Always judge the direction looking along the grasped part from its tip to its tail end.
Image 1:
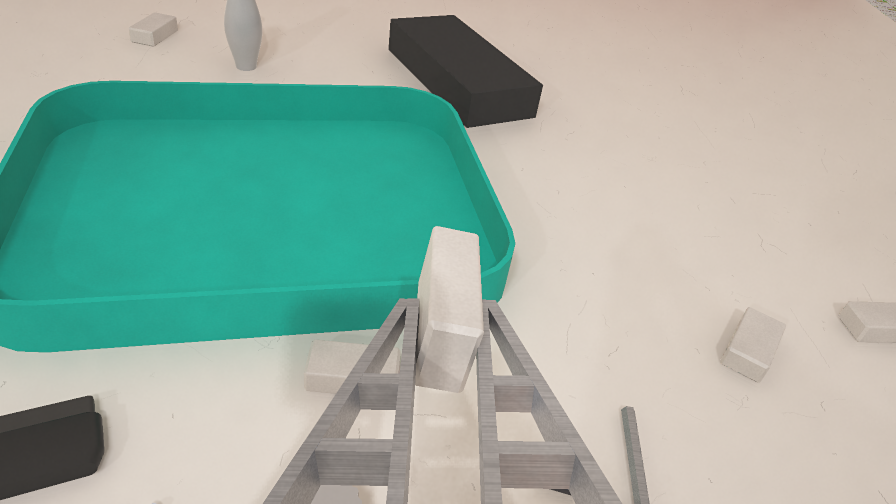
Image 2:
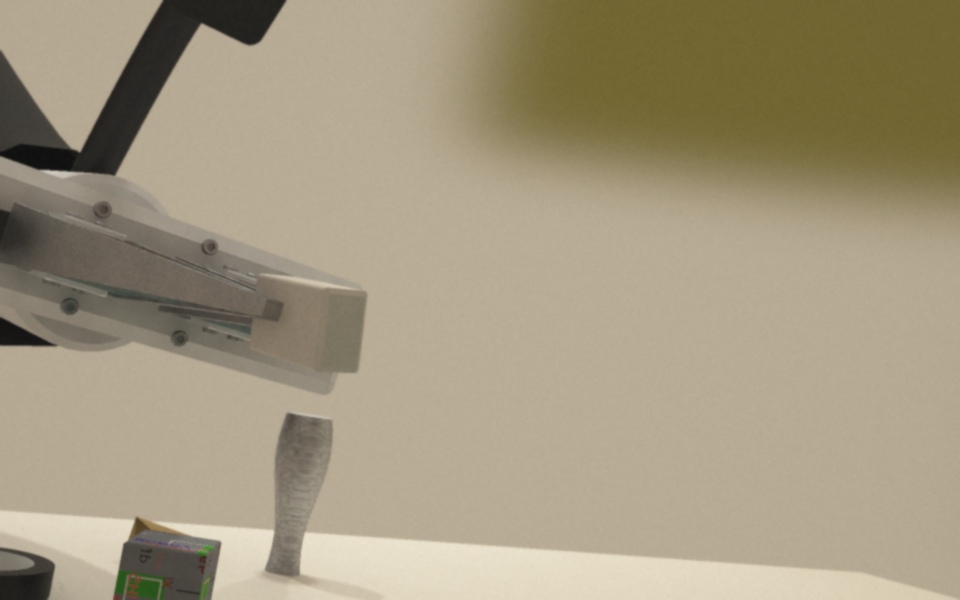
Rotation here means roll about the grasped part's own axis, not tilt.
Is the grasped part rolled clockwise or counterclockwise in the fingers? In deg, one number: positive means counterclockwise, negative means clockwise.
+13
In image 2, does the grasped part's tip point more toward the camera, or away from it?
Toward
